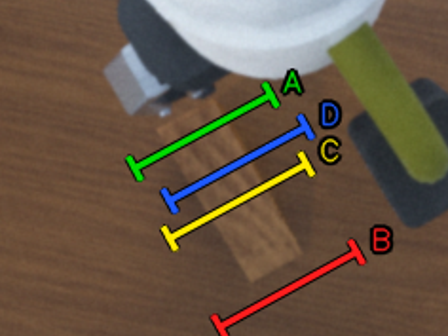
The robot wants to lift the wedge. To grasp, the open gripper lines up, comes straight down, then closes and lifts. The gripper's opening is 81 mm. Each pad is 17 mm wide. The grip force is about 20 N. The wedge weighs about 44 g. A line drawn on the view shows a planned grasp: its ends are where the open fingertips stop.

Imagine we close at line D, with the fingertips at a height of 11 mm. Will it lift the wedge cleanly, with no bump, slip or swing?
Yes.
